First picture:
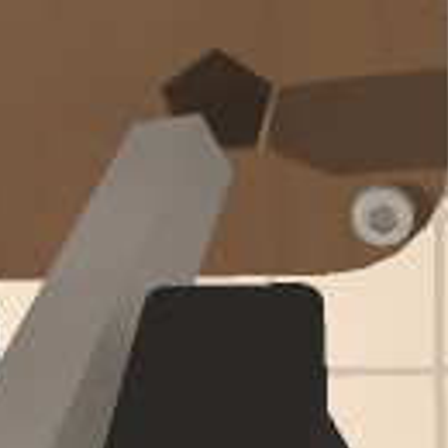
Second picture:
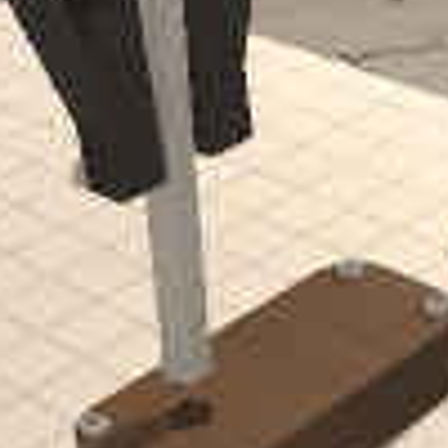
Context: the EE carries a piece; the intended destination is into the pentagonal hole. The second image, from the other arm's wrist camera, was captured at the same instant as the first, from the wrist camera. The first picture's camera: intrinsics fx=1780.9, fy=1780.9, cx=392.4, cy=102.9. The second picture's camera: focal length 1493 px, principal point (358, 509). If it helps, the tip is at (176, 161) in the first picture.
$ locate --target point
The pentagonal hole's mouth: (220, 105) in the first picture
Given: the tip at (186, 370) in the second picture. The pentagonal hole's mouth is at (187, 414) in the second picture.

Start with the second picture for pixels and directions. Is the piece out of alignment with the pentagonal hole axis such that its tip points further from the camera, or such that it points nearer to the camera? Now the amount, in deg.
Further, 1.8°
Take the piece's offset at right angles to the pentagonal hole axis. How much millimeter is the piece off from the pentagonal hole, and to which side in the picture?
0.8 mm to the right
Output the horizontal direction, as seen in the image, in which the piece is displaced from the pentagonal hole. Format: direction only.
right
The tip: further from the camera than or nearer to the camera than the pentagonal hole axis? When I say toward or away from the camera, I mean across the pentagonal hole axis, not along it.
Further
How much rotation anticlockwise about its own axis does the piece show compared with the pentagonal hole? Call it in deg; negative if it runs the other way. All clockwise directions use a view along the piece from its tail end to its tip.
-28.0
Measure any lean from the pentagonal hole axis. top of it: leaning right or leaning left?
right
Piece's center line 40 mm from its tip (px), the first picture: (78, 378)
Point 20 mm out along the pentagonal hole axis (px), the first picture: (192, 196)
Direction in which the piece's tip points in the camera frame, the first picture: [0.02, -0.27, 0.96]
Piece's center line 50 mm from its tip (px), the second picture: (160, 99)
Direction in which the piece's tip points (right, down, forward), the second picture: [0.00, 0.75, 0.66]
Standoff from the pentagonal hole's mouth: 6.5 mm
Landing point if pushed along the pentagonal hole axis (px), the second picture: (190, 401)
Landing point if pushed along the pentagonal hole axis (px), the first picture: (186, 133)
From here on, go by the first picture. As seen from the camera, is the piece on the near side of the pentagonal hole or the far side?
far
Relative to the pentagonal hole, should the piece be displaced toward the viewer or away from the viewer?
Toward the viewer
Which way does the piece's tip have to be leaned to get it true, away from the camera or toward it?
Toward
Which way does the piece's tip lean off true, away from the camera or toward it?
Away
